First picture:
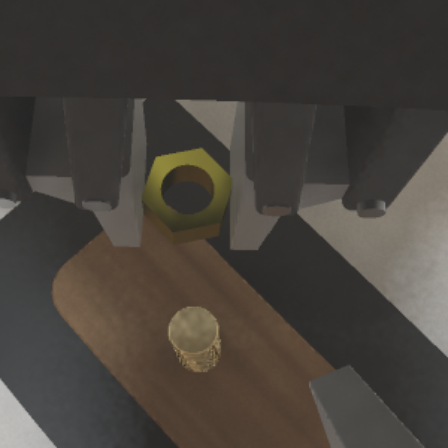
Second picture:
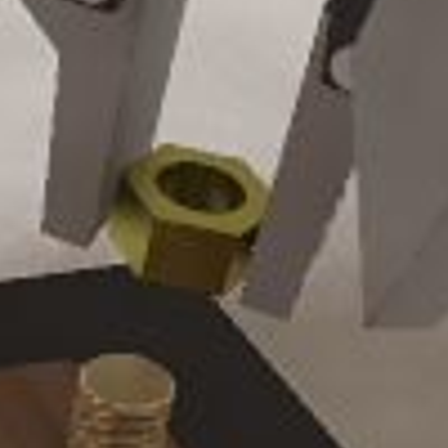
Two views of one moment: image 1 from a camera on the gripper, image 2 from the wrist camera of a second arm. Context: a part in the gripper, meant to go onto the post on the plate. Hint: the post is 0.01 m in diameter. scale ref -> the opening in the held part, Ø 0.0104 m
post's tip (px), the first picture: x=193, y=330
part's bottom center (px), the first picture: x=187, y=204
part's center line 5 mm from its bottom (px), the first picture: x=187, y=195
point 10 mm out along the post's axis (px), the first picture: x=190, y=319
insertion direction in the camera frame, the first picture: [0.07, 0.40, 0.91]
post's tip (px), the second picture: x=127, y=379
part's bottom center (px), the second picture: x=184, y=250
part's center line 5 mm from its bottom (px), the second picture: x=194, y=213
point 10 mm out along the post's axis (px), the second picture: x=141, y=296
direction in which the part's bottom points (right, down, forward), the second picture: [-0.15, 0.85, 0.51]
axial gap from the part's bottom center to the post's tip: 0.7 mm
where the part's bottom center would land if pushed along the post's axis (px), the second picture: x=183, y=256
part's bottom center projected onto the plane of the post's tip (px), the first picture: x=187, y=205
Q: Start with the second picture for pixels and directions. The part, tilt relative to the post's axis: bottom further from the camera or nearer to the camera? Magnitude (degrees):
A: 2° further
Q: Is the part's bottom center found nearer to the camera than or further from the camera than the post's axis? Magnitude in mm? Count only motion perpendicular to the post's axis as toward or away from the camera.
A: 25.7 mm further
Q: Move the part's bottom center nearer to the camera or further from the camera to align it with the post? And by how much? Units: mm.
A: 25.7 mm nearer
